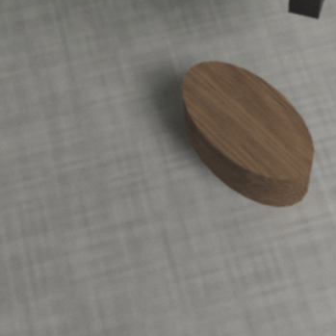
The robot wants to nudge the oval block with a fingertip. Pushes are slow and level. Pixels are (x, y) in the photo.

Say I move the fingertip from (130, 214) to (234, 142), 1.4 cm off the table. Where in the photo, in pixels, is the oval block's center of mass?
(246, 133)

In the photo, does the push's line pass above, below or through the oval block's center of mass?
Through it

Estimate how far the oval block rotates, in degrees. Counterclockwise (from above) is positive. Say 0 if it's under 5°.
0
